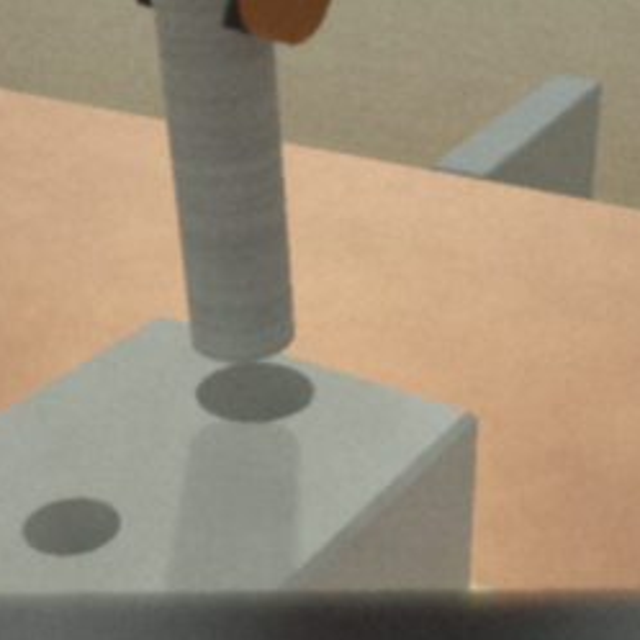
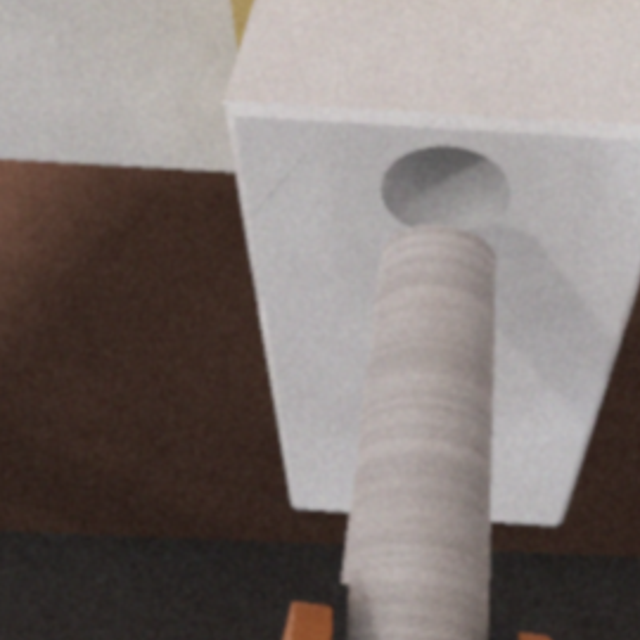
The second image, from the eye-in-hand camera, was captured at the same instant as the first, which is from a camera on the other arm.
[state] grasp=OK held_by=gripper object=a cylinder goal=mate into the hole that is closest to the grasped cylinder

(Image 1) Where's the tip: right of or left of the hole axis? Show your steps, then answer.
Tip at [243, 335], hole at [255, 391]
Gap along the axis ≈ 12.3 mm
Pushed straight in, it lands at [245, 396]
Its miss has a component of 10.1 px left
Scale that way ≈ 5.61 px/mm
Offset = 10.1 / 5.61 = 1.8 mm
=> Left
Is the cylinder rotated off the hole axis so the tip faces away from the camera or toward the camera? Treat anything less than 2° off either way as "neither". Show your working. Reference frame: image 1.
If it were straight, the cylinder would be seen about 62° from end-on
It's seen about 59° from end-on
Its rear end leans 62 - 59 = 3° toward the camera, so its tip points away from the camera
=> Away
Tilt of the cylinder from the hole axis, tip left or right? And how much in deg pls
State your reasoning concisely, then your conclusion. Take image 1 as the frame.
Tip at [243, 335]
50 mm back along its center line: [217, 62]
If it were straight, that would be at [234, 56]
The difference has a component of 16.6 px left
At about 6.36 px/mm, that's 16.6 / 6.36 = 2.6 mm
Its rear end leans asin(2.6 / 50) = 3° that way, so its tip points right
=> Right, 3°
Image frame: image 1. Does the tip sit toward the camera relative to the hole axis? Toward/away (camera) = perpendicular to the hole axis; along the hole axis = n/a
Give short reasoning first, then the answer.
Image 1: tip at [243, 335], hole at [255, 391]
Image 2: tip at [438, 260], hole at [445, 193]
Let g be the gap along the axis, d the offset away from image 1's camera, and s the offset to the right in image 1
s ≈ -1.8 mm
In image 1 it looks 9.8 mm out along the axis: 0.86 g + 0.5 d = 9.8
In image 2 it looks 10.5 mm out along the axis: 0.72 g - 0.56 d - 0.41 s = 10.5
Solving: g = 12.3 mm, d = -1.6 mm
=> Yes
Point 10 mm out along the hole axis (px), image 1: [253, 342]
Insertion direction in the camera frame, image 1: [0.01, 0.91, 0.43]
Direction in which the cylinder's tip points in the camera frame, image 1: [0.06, 0.88, 0.47]
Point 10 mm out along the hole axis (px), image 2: [443, 239]
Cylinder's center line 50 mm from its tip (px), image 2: [415, 586]
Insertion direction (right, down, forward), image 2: [0.05, -0.74, 0.68]
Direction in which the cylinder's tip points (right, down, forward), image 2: [0.07, -0.78, 0.62]
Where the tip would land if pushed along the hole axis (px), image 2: [442, 203]
